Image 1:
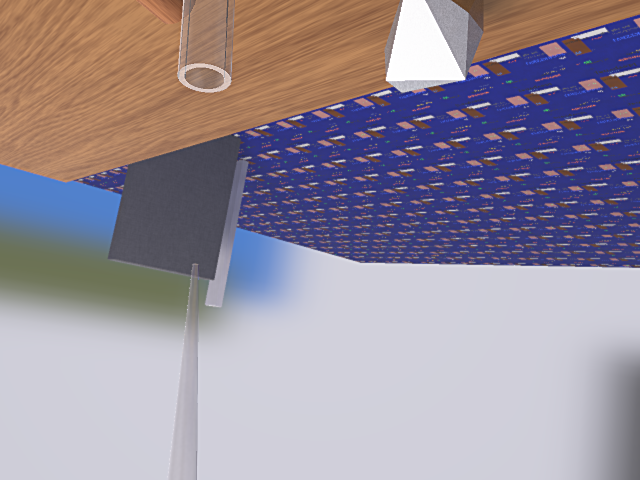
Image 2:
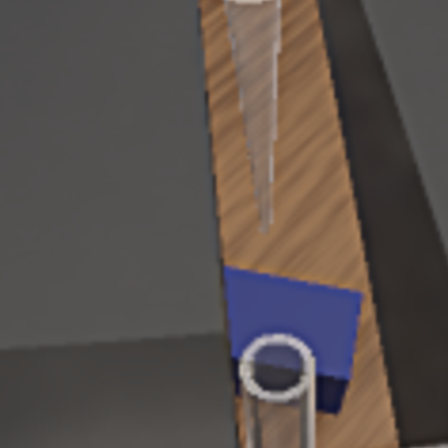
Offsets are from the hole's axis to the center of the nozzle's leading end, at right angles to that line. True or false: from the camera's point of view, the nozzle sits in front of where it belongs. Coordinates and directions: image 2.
True
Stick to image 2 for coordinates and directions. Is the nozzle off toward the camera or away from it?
toward
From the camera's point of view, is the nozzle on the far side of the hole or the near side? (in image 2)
The near side
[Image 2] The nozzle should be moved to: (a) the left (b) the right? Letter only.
b
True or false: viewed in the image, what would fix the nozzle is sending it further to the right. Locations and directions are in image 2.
True
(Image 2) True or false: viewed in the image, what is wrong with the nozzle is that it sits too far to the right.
False
